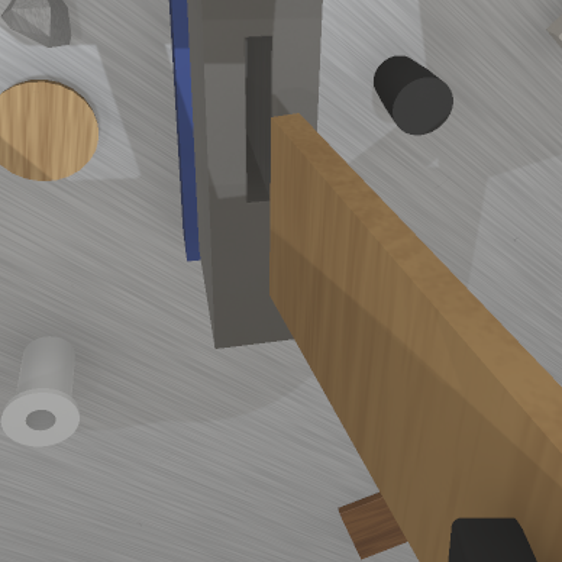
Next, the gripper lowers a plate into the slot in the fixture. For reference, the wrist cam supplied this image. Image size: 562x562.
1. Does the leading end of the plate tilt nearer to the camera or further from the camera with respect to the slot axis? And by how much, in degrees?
Nearer, 3.4°
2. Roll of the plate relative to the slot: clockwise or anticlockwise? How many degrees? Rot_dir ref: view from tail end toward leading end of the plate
0.0°
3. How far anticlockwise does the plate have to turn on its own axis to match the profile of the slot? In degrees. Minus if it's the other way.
0.0
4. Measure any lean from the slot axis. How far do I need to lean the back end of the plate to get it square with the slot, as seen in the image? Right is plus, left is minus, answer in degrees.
-9.2°
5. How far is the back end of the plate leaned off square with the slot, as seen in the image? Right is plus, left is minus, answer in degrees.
9.2°
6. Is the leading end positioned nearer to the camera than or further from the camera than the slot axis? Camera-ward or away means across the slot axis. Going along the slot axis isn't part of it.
Further
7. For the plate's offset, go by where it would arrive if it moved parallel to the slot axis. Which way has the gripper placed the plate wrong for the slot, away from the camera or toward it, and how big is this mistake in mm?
Away from the camera, 5.8 mm.
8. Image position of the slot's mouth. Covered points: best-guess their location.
(258, 124)
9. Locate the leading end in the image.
(282, 209)
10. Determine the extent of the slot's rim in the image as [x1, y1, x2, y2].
[245, 36, 272, 203]
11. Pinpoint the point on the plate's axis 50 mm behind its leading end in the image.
(408, 386)
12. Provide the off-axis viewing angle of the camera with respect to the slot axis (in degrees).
27.5°
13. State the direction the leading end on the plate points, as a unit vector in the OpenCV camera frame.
[-0.34, -0.44, 0.83]
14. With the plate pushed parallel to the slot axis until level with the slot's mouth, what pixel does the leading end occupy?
(259, 147)
